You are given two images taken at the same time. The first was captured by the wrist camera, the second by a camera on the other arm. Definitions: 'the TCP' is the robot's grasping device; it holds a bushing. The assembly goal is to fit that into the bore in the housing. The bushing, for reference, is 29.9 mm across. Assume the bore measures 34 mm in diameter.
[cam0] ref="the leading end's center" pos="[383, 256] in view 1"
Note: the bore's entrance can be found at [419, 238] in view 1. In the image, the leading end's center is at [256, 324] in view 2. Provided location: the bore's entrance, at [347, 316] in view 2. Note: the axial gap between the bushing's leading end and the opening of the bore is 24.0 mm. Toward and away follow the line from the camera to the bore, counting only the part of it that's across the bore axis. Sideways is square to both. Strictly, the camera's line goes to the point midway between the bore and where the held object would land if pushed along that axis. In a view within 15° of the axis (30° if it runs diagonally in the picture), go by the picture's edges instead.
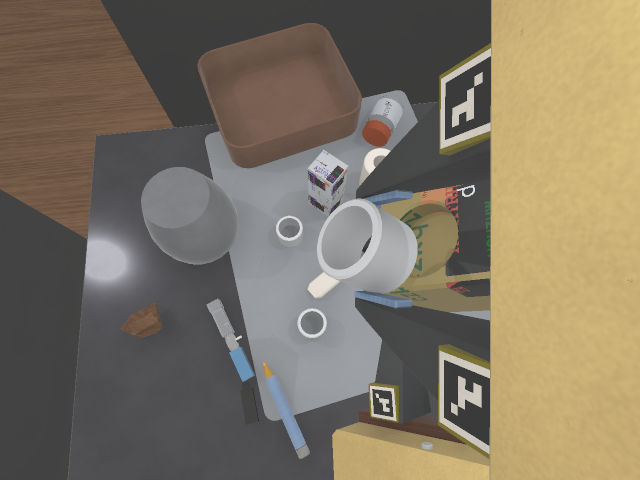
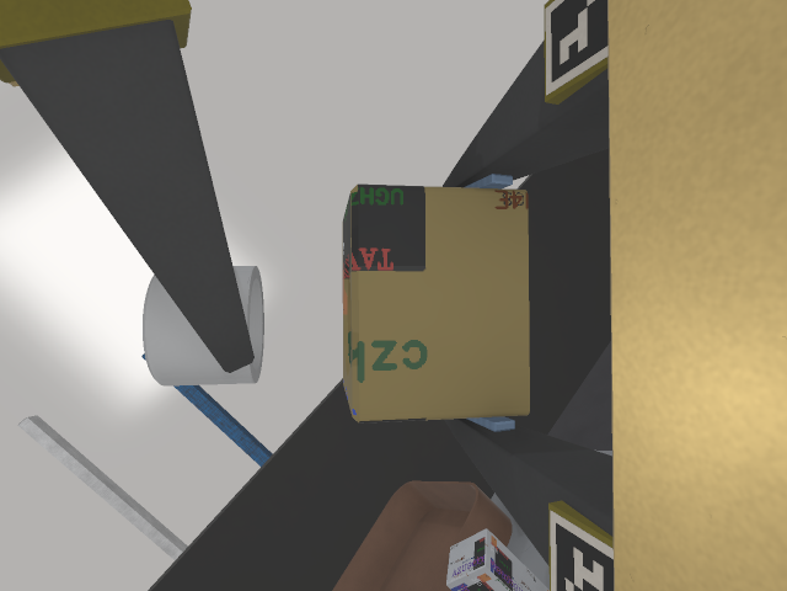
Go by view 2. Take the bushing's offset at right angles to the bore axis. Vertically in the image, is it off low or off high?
Low
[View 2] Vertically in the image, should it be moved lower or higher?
Higher
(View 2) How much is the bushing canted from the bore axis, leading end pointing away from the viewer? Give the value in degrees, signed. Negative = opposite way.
0
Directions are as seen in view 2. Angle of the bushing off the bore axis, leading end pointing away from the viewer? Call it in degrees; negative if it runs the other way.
0
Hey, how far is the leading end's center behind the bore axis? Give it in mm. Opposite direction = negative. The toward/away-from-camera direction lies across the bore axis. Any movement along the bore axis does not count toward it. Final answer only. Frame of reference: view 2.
-16
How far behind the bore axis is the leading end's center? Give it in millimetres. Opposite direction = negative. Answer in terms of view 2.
-16
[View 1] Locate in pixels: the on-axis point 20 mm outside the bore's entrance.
[393, 222]
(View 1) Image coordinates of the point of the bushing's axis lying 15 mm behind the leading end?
[358, 243]
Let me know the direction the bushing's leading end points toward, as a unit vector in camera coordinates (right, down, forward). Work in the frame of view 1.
[0.71, 0.32, 0.63]
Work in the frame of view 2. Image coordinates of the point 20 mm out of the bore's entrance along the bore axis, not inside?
[278, 317]
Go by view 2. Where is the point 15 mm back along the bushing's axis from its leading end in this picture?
[195, 324]
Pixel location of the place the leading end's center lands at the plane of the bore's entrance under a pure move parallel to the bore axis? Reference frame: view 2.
[350, 322]
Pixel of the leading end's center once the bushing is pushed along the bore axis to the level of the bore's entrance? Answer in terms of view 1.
[416, 272]
